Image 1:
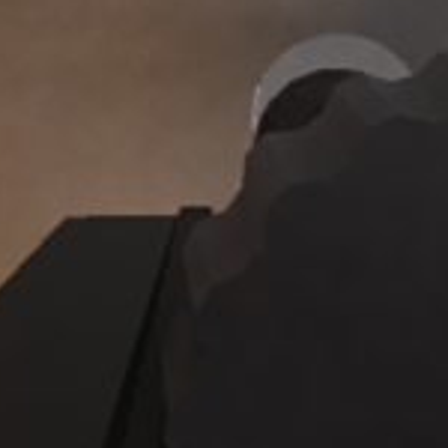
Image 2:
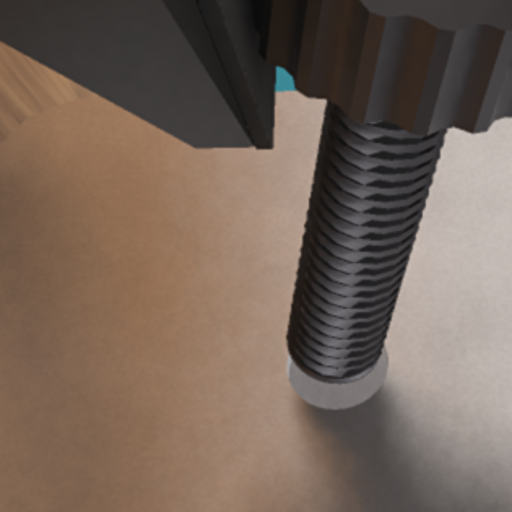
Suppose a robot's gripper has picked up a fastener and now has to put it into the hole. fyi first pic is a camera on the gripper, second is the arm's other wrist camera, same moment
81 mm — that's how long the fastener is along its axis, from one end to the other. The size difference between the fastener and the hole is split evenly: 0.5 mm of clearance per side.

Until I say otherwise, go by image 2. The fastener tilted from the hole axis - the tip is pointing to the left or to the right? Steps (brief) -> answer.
Tip at (334, 344)
50 mm back along its center line: (385, 121)
If it were straight, that would be at (302, 131)
The difference has a component of 84.4 px to the right
At about 7.93 px/mm, that's 84.4 / 7.93 = 10.6 mm
Its tail end leans asin(10.6 / 50) = 12° that way, so its tip points to the left
Final answer: Left
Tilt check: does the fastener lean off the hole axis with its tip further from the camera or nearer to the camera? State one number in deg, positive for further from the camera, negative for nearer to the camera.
-1
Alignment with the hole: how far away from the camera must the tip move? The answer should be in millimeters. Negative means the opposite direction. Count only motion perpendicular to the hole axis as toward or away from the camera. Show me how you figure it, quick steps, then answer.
Image 2: tip at (334, 344), hole at (337, 363)
Image 1: tip at (333, 148), hole at (338, 119)
Let g be the gap along the axis, d the offset away from image 2's camera, and s the offset to the right in image 2
s ≈ -0.1 mm
In image 2 it looks 3.1 mm out along the axis: 0.52 g + 0.86 d = 3.1
In image 1 it looks 2.7 mm out along the axis: 0.25 g - 0.85 d - 0.46 s = 2.7
Solving: g = 7.5 mm, d = -0.9 mm
Final answer: +0.9
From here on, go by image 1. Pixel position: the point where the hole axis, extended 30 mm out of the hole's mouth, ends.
(310, 205)
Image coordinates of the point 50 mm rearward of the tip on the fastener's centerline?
(425, 288)
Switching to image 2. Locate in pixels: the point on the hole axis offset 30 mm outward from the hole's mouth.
(321, 256)
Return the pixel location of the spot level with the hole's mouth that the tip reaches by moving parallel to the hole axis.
(337, 368)
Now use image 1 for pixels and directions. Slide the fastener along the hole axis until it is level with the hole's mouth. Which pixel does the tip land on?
(339, 128)
